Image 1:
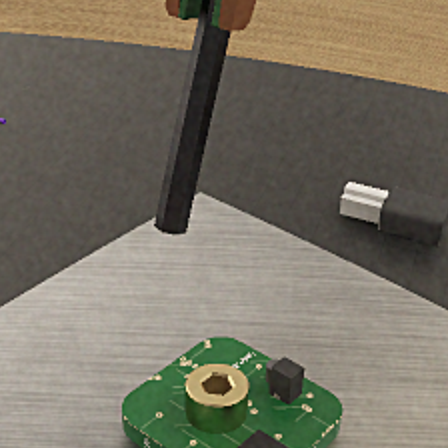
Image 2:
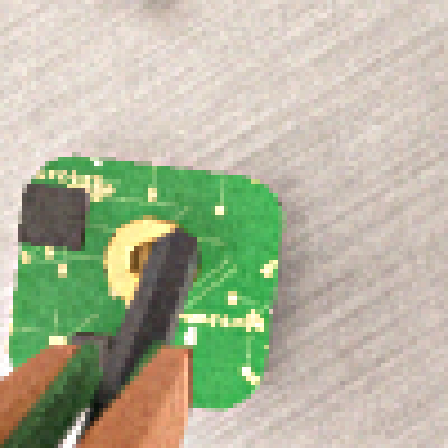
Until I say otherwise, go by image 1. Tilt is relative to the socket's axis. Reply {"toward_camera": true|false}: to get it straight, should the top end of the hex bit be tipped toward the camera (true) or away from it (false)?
{"toward_camera": true}
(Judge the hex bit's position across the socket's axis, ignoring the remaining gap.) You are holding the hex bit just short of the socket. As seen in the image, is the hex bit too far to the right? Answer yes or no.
No
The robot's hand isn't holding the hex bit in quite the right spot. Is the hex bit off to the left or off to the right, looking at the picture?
It's off to the left.
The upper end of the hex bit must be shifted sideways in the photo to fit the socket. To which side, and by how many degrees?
Left, 11°
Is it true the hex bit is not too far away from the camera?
No
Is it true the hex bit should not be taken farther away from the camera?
Yes
